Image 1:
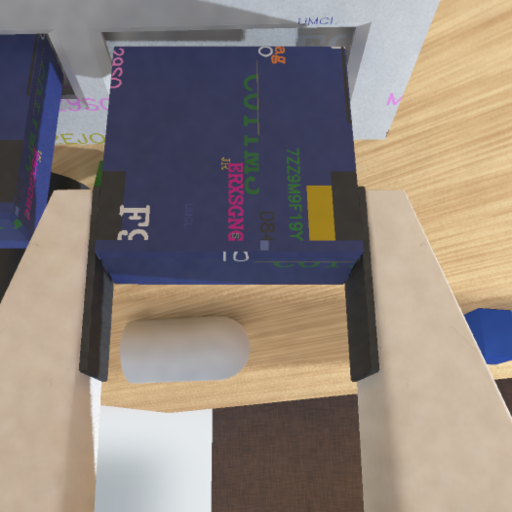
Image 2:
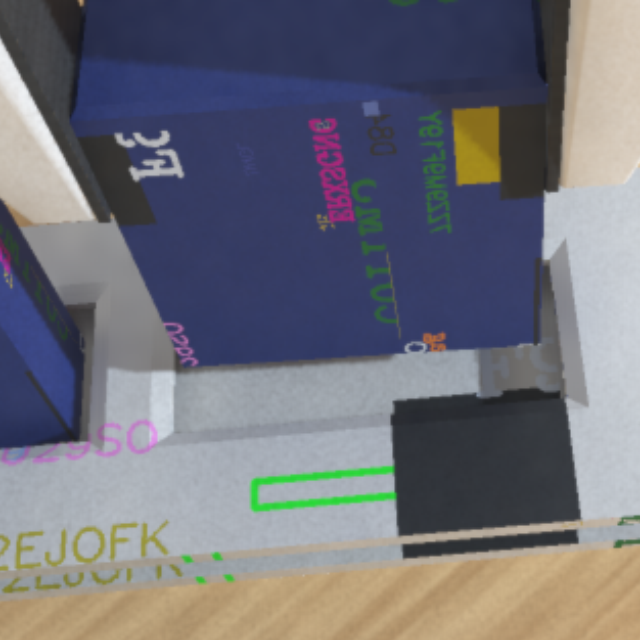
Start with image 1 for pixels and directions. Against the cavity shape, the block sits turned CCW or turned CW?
CW
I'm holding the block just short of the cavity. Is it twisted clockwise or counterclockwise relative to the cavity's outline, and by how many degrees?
Clockwise, 1.9 degrees.
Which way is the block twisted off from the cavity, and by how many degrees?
Clockwise, 1.9°
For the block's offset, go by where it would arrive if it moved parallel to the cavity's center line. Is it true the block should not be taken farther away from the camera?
No
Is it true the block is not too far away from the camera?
Yes
